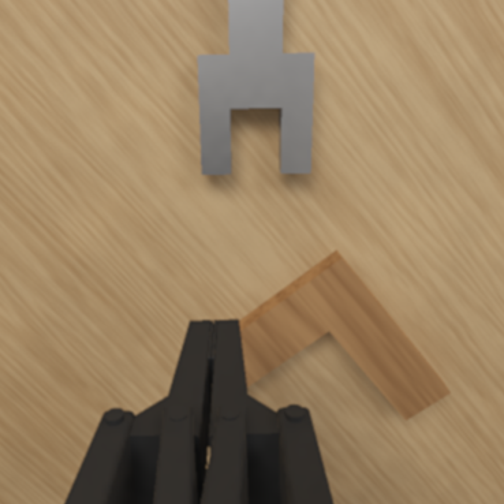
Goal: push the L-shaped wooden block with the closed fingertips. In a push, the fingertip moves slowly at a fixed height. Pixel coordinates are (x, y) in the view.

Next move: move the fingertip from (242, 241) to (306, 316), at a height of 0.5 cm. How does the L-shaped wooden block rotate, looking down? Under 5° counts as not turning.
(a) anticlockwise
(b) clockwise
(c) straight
c
